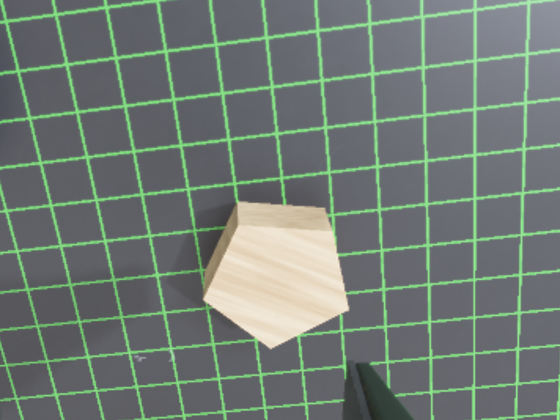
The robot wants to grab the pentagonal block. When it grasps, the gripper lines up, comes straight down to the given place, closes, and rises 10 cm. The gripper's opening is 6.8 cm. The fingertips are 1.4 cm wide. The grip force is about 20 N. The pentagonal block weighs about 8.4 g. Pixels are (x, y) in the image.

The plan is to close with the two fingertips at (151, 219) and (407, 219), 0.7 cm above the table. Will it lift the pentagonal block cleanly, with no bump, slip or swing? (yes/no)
yes
